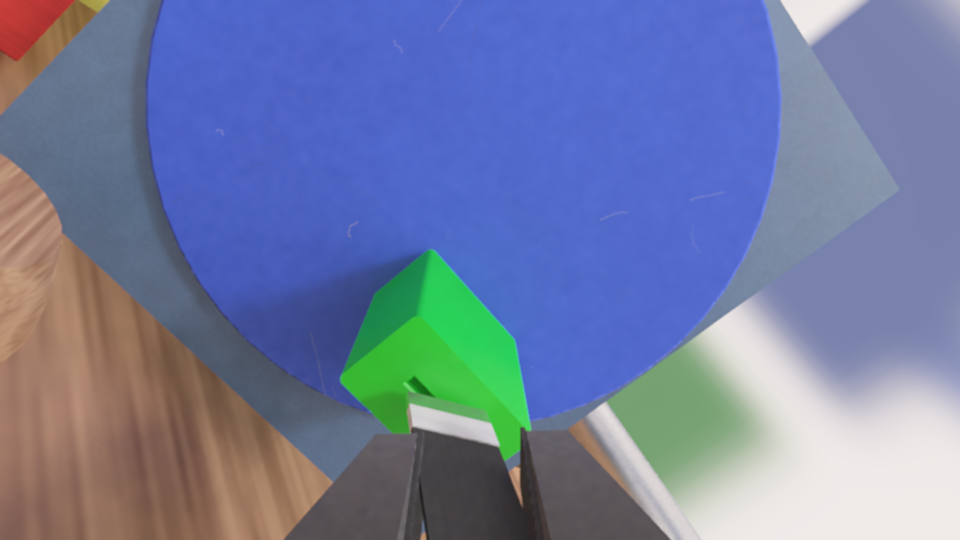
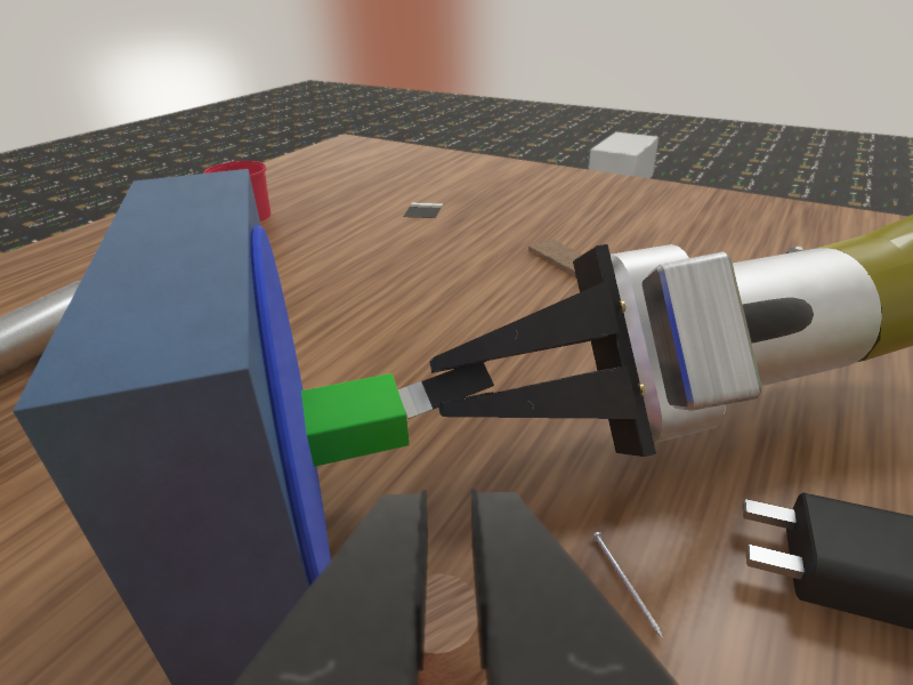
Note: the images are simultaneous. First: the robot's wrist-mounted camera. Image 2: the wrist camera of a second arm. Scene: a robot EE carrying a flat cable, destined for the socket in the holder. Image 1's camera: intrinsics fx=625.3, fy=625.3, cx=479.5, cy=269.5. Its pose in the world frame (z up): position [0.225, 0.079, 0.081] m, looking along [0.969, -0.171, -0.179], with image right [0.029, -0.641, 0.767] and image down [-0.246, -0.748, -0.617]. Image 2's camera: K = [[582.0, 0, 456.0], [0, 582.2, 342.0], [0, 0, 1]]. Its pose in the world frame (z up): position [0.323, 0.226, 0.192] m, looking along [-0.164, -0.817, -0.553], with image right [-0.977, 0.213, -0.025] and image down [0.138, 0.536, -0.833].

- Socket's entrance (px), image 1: x=438, y=409
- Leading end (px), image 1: x=446, y=404
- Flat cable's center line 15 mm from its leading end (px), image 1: x=461, y=459
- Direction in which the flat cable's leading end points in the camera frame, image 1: [-0.18, -0.26, 0.95]
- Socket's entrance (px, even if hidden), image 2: x=400, y=408
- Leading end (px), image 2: x=402, y=404
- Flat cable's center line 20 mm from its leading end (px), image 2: x=450, y=386
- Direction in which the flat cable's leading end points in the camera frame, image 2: [-0.92, 0.33, -0.20]
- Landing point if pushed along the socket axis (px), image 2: x=400, y=405
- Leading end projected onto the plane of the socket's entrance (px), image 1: x=446, y=400
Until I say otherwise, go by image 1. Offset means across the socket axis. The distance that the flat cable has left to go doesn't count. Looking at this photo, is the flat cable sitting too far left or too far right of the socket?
It's sitting too far right.
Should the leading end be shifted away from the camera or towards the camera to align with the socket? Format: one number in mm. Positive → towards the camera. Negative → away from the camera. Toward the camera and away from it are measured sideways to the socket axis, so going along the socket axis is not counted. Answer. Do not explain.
-2
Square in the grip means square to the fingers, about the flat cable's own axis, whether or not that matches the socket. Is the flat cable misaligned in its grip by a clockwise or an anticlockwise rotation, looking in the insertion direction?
Clockwise
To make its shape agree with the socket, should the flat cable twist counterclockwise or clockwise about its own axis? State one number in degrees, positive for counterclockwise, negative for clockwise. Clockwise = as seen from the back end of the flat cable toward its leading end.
-30
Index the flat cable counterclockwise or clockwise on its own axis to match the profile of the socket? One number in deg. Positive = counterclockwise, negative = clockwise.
-30
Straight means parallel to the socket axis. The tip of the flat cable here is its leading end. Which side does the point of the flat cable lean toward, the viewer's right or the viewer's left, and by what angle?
The viewer's left, 9°
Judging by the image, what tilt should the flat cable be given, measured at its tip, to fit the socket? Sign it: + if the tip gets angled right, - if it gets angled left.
9°
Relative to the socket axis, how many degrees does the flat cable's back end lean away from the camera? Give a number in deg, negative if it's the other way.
-3
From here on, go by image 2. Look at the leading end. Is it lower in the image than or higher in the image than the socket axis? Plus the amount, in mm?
1 mm higher
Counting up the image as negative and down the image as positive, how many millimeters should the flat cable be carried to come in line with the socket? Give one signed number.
+1 mm
